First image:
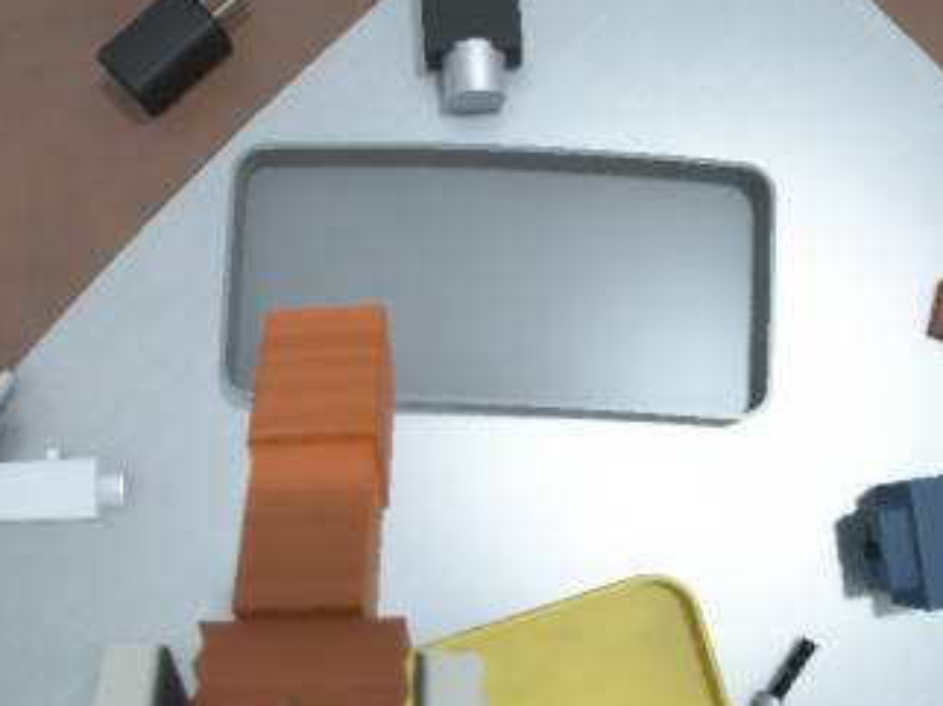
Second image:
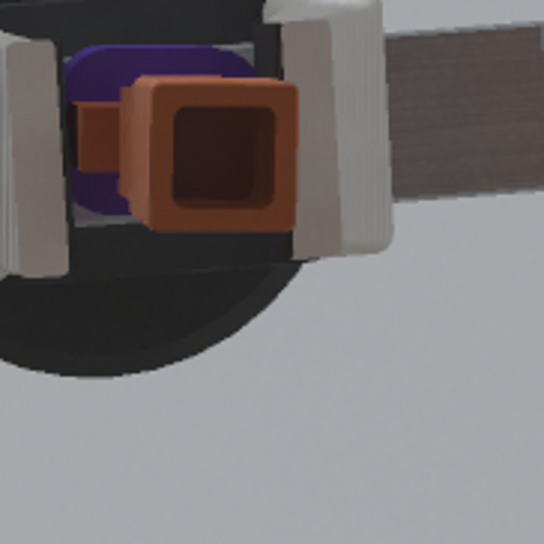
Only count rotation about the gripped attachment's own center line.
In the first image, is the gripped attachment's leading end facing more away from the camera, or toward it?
Away
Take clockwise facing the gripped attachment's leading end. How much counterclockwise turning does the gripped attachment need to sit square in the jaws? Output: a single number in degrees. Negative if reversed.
5
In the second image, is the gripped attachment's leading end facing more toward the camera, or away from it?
Toward
